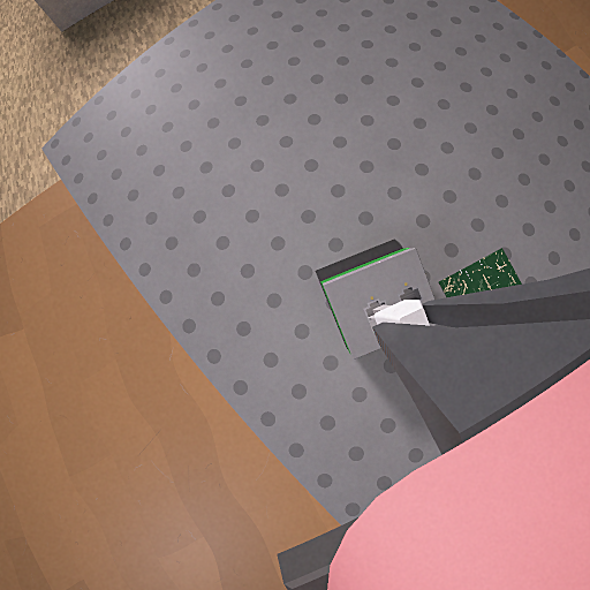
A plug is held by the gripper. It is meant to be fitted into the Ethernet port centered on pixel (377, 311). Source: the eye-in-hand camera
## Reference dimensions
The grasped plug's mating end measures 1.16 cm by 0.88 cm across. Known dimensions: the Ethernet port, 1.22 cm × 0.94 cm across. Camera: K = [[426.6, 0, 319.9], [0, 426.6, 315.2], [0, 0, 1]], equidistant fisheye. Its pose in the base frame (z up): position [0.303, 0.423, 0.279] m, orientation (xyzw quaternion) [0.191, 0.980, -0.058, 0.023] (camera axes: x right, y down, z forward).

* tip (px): [382, 319]
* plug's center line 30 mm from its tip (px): [412, 323]
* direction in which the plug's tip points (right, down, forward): [-0.21, -0.04, 0.98]
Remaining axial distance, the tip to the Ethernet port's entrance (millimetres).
Hard to tell from nearly end-on: about 68 to 95 mm. A side view would settle it.
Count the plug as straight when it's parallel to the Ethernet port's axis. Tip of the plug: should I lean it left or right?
Right.
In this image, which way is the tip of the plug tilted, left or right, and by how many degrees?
Left, 11 degrees
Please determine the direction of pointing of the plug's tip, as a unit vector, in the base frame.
[0.20, -0.23, -0.95]
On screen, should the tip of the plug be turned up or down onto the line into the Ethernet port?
up
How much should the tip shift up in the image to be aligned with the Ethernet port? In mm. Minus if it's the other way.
-5.6
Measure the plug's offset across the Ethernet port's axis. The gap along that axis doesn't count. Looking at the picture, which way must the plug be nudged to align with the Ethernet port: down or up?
Down
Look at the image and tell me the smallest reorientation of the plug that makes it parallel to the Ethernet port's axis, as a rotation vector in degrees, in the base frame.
[0, 11, -3]
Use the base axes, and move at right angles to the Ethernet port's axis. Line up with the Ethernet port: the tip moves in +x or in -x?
-x
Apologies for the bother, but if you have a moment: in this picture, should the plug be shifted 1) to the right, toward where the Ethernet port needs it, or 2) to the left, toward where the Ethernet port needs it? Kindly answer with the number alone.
1
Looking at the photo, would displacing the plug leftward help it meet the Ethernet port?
No
